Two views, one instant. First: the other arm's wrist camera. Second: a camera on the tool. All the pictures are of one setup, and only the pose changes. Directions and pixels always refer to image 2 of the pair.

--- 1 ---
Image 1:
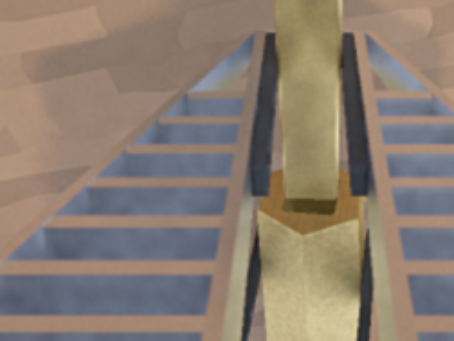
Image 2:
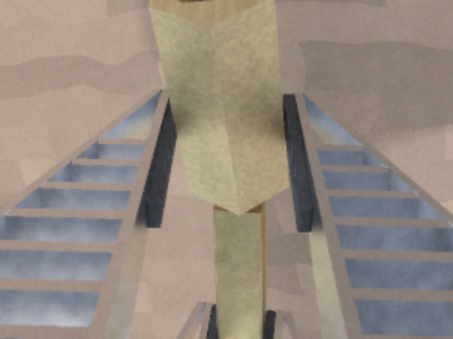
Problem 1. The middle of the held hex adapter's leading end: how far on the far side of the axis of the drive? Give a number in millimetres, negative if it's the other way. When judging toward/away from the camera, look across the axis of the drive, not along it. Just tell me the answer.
-0.1
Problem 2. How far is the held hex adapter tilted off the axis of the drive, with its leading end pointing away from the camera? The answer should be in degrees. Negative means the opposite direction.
18
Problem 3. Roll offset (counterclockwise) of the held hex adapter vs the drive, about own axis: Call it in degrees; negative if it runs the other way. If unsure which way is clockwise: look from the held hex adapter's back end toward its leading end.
7
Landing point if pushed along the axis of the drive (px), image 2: [239, 196]

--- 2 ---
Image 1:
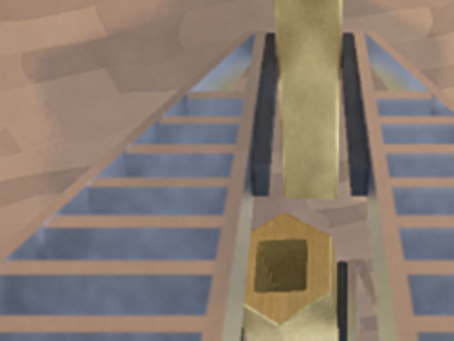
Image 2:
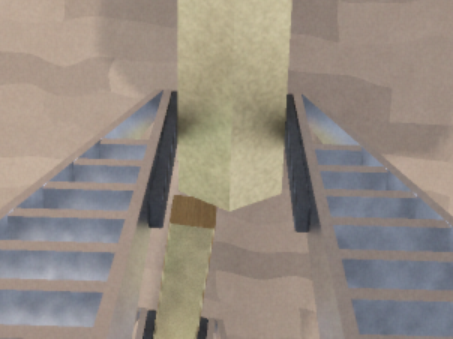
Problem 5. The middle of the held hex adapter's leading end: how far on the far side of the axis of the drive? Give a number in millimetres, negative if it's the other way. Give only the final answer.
-8.8
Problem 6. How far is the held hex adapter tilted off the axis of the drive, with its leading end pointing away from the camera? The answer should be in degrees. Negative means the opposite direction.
1
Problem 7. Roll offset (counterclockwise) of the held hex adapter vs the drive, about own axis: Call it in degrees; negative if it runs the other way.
0
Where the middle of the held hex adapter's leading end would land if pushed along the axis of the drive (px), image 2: [218, 244]

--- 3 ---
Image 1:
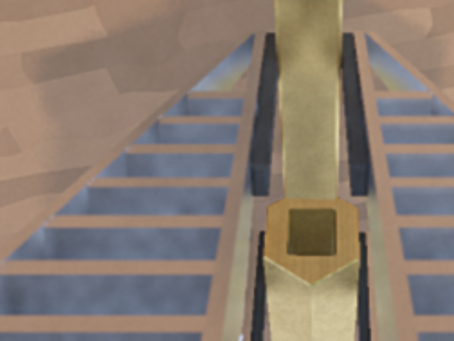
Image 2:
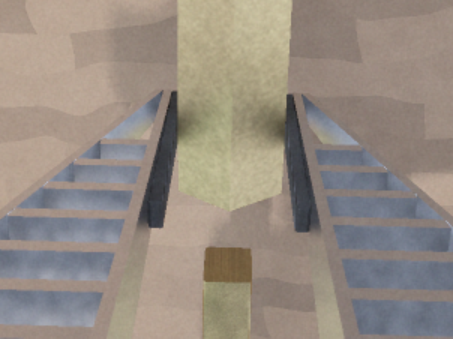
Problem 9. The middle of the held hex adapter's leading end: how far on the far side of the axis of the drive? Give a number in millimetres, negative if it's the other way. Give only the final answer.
0.0
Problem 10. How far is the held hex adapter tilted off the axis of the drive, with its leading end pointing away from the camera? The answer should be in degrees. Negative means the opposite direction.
0
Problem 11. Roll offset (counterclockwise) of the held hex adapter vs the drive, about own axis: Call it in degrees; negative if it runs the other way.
0
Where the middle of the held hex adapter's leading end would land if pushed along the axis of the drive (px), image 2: [227, 264]

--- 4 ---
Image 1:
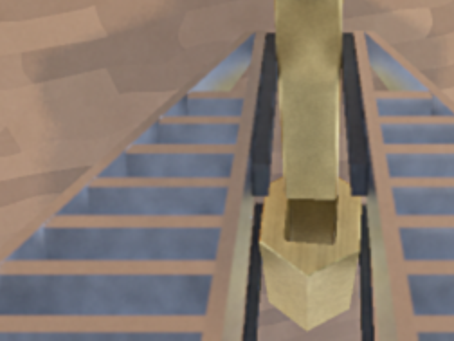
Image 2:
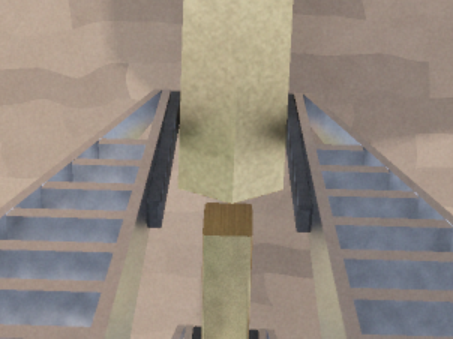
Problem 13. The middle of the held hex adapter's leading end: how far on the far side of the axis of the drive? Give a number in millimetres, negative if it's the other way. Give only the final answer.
-2.0
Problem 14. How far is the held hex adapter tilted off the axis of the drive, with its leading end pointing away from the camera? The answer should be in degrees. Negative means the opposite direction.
-11
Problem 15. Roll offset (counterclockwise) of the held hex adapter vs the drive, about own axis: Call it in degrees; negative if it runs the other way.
3
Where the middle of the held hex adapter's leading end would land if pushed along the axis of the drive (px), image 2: [227, 225]

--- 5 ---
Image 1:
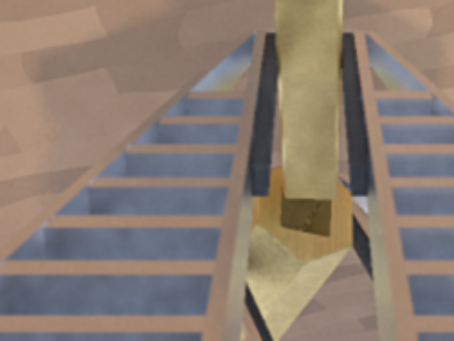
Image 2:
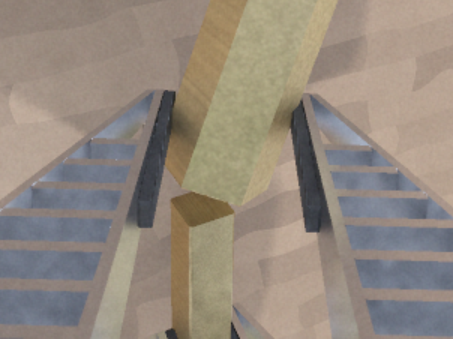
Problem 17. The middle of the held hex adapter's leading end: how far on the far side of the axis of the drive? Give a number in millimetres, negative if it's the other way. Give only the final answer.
-1.3
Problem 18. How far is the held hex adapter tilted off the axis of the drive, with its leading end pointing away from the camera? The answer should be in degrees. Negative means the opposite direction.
-9
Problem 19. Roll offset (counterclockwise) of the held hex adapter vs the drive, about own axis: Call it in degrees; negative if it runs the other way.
1
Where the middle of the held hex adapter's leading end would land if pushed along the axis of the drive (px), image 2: [210, 210]
